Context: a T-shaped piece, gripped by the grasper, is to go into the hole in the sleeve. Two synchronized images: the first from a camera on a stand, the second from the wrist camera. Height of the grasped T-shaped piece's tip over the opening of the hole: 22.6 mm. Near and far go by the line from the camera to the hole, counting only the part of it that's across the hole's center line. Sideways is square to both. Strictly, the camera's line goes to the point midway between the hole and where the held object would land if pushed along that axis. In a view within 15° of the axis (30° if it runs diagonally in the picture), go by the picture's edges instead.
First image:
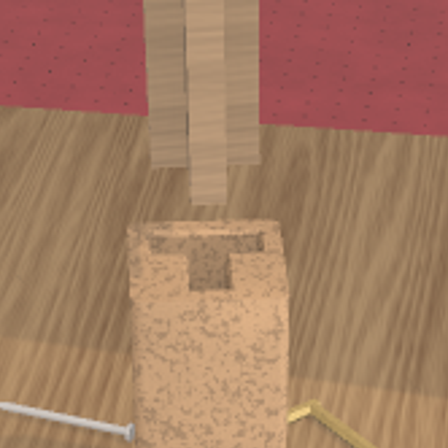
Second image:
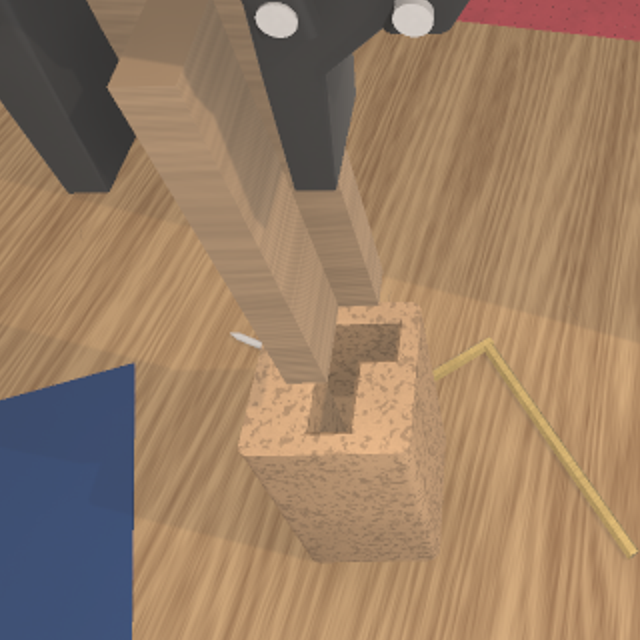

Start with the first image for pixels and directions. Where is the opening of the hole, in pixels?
(206, 259)
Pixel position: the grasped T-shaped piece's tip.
(206, 175)
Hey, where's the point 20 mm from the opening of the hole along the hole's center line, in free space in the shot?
(205, 184)
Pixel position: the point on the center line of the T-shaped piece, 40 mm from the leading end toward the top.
(202, 15)
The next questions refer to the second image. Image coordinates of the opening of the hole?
(335, 373)
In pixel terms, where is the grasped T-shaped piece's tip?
(316, 325)
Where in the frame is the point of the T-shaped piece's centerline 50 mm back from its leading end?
(249, 182)
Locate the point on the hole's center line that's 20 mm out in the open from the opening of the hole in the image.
(318, 330)
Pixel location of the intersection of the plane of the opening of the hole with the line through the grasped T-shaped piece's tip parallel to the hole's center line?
(335, 374)
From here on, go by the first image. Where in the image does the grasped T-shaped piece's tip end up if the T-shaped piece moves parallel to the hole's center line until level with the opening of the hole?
(207, 260)
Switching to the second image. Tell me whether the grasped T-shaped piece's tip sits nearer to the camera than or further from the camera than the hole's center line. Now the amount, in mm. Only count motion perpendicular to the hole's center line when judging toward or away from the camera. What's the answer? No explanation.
nearer, 0.3 mm
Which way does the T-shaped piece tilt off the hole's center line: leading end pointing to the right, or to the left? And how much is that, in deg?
right, 2°
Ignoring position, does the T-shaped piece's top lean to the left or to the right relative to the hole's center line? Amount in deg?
left, 2°
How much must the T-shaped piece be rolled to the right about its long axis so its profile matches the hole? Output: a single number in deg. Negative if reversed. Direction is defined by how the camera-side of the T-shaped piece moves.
0
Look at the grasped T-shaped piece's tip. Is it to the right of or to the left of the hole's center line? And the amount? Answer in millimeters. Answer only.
0.0 mm
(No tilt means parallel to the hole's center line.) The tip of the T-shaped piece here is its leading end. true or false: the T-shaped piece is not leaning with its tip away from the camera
false
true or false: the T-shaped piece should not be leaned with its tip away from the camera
true
